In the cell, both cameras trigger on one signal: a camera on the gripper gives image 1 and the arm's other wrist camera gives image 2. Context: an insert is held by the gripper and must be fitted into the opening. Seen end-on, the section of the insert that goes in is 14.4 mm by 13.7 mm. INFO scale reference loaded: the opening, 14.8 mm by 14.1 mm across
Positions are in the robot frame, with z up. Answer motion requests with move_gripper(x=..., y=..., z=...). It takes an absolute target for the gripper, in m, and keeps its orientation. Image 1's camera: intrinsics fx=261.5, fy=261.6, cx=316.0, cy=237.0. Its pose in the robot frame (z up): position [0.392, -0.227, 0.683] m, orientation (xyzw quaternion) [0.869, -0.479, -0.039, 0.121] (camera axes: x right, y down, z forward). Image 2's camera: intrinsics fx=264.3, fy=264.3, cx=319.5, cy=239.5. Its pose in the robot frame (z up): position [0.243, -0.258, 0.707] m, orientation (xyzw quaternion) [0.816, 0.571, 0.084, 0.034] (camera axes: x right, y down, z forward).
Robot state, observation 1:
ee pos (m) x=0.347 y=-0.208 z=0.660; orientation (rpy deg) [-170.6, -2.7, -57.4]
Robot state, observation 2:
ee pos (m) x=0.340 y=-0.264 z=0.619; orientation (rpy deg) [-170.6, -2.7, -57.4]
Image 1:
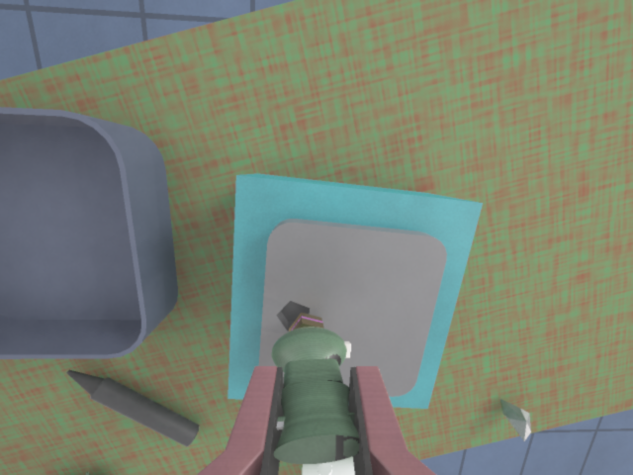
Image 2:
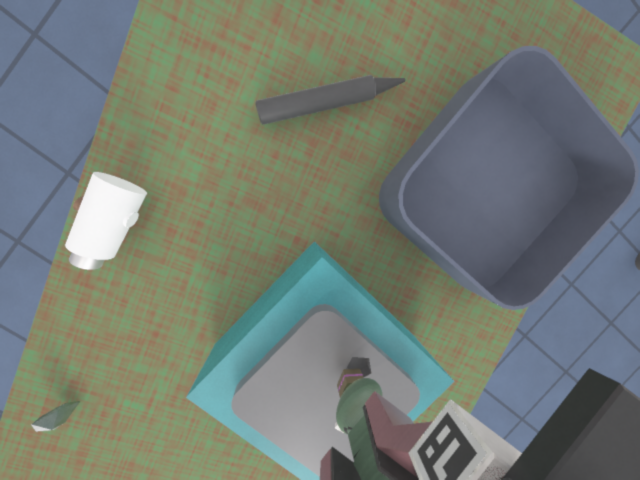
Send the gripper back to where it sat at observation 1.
move_gripper(x=0.347, y=-0.208, z=0.660)

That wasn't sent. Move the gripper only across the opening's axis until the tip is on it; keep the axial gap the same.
move_gripper(x=0.339, y=-0.258, z=0.619)

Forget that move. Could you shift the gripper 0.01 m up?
move_gripper(x=0.340, y=-0.264, z=0.629)
